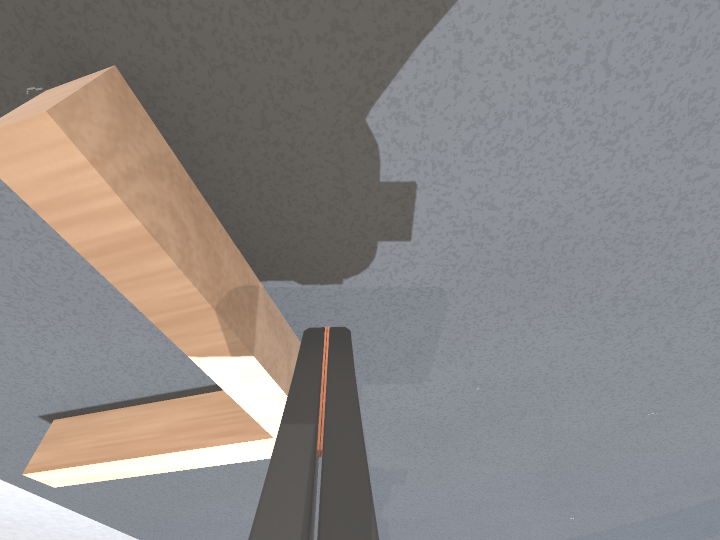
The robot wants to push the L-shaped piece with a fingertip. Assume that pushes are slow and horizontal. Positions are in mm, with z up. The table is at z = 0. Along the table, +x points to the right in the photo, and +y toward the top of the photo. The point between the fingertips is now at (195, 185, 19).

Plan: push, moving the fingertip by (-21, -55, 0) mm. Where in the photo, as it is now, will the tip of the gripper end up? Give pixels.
(284, 412)

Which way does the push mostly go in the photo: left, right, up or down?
down

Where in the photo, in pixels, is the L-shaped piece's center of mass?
(194, 386)

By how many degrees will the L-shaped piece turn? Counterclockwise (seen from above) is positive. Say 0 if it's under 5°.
-8
